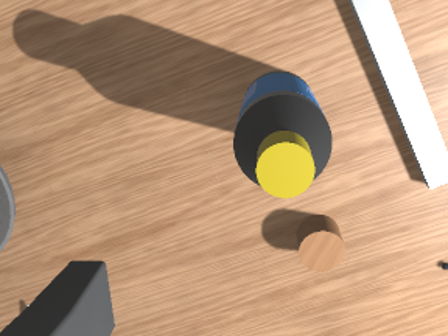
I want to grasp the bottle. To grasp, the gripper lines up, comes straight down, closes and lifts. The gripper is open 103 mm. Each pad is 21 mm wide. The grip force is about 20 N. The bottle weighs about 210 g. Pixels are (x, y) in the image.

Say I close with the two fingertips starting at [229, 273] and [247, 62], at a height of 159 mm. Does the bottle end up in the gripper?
No.
